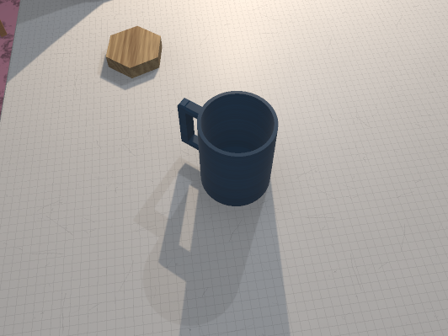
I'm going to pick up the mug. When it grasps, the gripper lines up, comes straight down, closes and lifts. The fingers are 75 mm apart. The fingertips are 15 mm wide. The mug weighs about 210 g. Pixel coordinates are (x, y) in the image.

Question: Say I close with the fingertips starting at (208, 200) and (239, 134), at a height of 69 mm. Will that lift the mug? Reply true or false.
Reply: true
